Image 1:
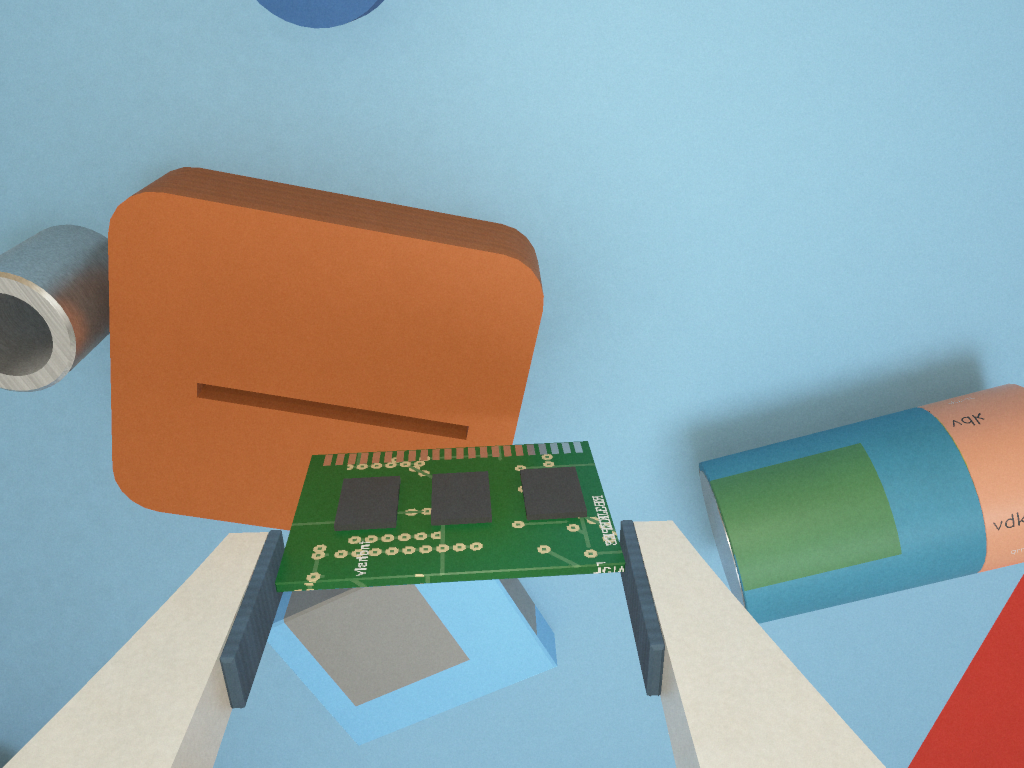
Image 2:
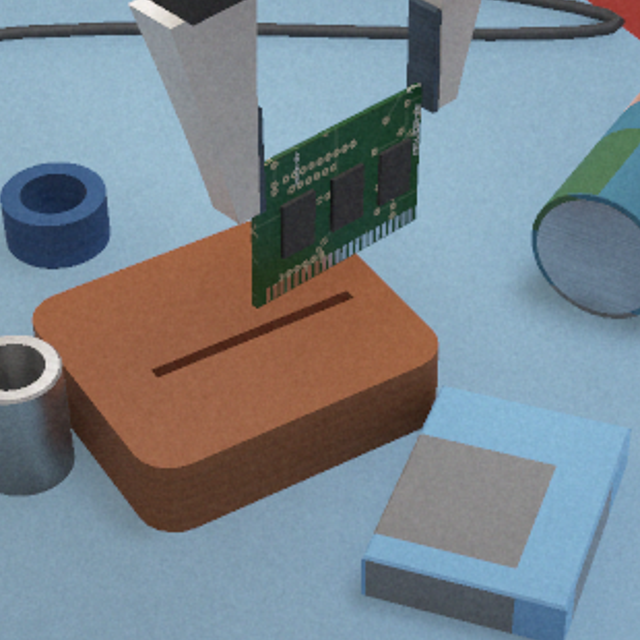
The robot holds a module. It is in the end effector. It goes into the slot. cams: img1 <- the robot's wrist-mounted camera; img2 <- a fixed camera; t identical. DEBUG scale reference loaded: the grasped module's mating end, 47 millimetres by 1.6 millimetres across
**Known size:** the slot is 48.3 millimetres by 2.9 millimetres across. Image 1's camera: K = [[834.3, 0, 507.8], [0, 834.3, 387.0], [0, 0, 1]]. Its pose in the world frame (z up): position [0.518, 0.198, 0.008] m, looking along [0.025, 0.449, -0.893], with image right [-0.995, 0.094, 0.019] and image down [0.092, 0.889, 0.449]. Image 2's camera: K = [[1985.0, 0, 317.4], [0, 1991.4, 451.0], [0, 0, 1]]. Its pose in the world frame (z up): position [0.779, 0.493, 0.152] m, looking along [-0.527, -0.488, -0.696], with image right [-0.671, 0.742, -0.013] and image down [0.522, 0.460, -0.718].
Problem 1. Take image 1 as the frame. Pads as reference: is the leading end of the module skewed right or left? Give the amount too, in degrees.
left, 3 degrees
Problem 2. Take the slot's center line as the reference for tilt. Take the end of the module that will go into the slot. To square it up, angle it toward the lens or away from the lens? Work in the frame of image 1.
Toward the lens
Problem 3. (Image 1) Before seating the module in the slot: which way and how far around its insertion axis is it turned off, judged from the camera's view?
counterclockwise 12°
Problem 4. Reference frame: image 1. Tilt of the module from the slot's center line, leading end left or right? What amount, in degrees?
left, 2 degrees
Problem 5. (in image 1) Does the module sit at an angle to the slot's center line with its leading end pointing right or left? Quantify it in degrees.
left, 2 degrees
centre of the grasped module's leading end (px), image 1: x=451, y=451
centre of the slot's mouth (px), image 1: x=334, y=412
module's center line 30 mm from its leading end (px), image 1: x=452, y=559
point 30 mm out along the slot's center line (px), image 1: x=300, y=509
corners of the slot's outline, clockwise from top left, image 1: x=197, y=382, x=469, y=426, x=466, y=440, x=196, y=397
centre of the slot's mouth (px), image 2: x=254, y=333
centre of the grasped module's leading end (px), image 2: x=336, y=262
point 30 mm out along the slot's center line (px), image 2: x=249, y=219
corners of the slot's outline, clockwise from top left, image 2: x=150, y=369, x=347, y=290, x=354, y=297, x=157, y=377
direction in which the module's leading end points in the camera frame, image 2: [-0.01, 0.75, 0.66]
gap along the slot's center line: 9.2 mm
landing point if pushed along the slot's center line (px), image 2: x=336, y=295
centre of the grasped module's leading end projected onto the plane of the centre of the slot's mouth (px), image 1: x=453, y=425
